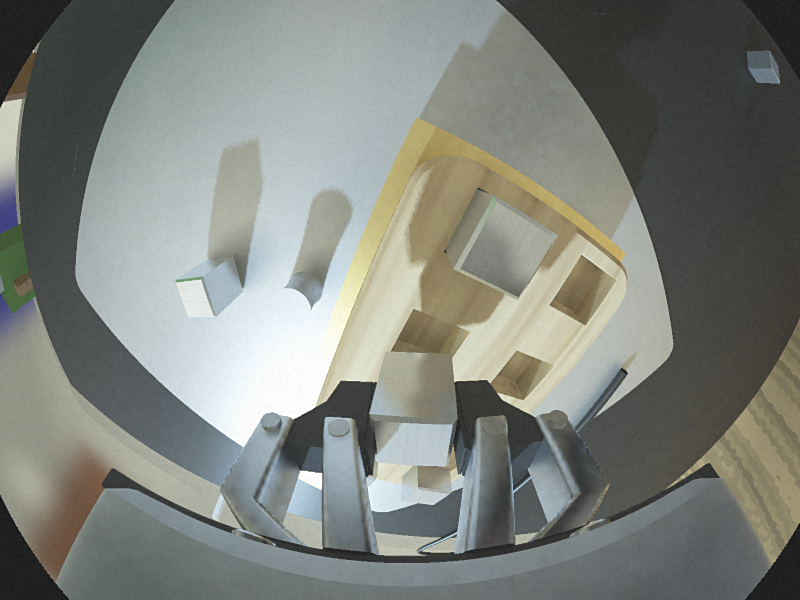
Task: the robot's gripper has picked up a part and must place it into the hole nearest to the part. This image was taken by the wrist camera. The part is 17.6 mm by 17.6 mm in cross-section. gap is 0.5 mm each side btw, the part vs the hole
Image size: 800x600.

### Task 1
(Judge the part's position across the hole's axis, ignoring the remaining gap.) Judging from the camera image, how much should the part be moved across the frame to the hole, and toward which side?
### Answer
3.6 mm toward the right

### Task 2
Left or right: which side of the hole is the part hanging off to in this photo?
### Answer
left

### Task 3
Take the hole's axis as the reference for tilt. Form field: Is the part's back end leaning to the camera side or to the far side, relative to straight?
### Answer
The back end leans 4° to the camera side.

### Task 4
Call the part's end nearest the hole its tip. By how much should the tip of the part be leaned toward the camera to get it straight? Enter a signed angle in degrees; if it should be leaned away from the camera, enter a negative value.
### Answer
4°

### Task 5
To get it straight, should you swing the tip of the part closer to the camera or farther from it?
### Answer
closer

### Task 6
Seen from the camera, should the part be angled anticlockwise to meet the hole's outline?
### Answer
No

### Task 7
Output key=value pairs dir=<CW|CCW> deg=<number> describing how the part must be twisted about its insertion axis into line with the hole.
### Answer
dir=CW deg=25

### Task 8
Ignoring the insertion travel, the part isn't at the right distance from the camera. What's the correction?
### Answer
Bring it closer to the camera.

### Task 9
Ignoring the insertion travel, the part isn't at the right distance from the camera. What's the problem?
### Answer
It's too far from the camera.

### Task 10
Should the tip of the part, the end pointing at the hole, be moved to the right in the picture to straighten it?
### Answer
No

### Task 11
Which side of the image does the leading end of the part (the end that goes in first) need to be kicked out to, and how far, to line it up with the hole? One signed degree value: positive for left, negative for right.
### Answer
4°

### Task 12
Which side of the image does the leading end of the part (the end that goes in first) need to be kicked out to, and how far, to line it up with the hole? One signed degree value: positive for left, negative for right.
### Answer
4°
